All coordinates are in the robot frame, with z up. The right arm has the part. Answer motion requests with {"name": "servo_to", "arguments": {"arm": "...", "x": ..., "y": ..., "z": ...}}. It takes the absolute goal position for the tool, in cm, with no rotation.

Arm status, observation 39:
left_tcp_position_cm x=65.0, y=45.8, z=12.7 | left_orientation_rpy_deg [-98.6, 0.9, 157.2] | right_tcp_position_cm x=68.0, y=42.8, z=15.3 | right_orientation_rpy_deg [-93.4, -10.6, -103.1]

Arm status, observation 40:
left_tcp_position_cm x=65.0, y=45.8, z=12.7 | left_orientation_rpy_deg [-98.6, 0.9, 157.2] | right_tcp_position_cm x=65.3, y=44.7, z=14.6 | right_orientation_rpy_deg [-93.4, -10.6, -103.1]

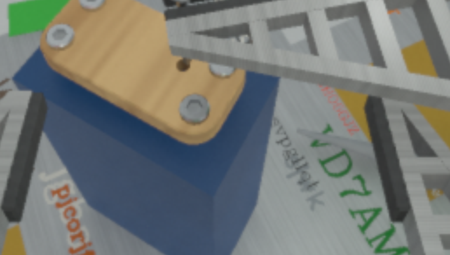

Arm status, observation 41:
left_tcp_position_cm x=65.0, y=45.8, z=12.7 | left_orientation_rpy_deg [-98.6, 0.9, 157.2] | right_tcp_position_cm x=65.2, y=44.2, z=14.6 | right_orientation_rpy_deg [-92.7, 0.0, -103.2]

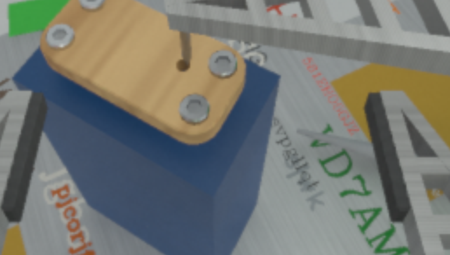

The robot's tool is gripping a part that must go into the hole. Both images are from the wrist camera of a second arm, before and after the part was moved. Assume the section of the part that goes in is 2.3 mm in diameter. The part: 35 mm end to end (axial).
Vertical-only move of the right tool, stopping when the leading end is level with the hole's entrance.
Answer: {"name": "servo_to", "arguments": {"arm": "right", "x": 65.2, "y": 44.2, "z": 14.6}}
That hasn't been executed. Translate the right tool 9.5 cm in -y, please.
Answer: {"name": "servo_to", "arguments": {"arm": "right", "x": 65.2, "y": 34.7, "z": 14.6}}
